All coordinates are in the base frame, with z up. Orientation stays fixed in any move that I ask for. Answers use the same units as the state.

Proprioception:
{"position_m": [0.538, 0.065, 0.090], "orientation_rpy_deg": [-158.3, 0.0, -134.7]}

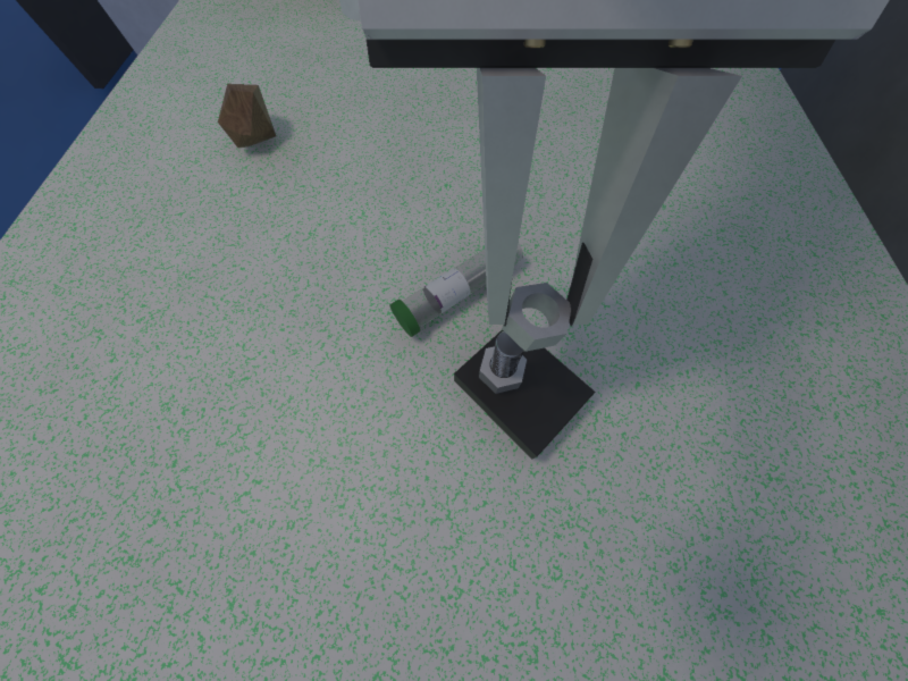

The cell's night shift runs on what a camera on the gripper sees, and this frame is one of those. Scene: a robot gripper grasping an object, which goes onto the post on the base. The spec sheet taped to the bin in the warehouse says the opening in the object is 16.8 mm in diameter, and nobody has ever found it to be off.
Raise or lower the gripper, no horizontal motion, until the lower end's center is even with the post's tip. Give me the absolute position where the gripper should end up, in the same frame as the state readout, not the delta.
[0.538, 0.065, 0.071]
